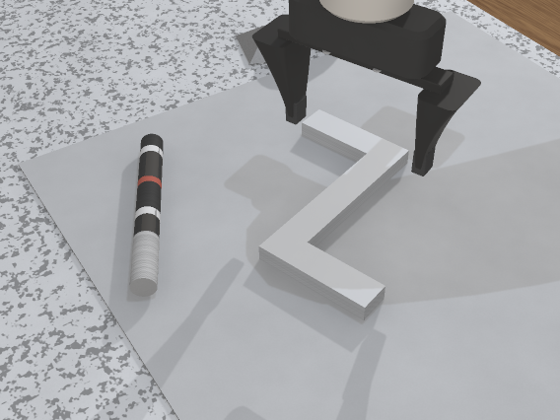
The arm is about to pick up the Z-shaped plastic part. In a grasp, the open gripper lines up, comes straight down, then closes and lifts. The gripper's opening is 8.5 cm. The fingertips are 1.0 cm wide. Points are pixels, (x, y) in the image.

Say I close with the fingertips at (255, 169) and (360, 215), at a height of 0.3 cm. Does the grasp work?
Yes
